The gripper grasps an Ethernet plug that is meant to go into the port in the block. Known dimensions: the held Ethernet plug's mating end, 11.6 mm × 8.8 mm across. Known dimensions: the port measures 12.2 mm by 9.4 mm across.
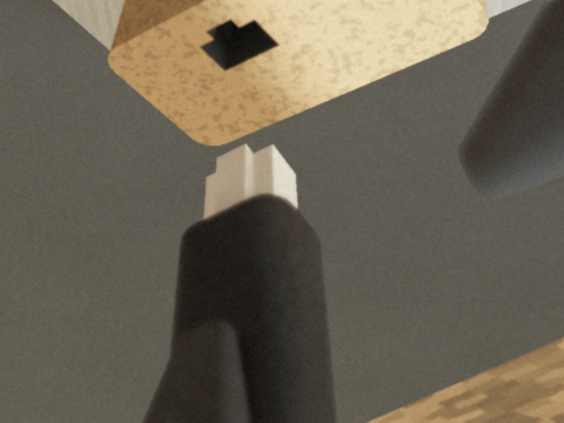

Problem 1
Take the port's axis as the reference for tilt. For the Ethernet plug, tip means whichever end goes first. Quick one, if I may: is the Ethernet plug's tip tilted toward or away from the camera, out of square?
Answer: Away

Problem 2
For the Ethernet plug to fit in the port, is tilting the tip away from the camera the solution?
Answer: No

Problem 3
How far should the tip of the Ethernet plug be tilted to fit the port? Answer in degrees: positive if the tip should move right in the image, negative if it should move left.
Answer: +4.1°

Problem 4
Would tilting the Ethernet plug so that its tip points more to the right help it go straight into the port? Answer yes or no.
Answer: yes

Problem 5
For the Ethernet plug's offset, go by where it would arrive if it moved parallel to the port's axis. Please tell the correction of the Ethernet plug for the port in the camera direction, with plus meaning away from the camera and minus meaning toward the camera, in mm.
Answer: +0.7 mm

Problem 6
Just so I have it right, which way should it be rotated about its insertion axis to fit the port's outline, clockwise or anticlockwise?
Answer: Anticlockwise

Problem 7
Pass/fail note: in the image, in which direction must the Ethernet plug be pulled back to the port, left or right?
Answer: Left

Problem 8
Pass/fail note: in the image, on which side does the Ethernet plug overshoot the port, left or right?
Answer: Right
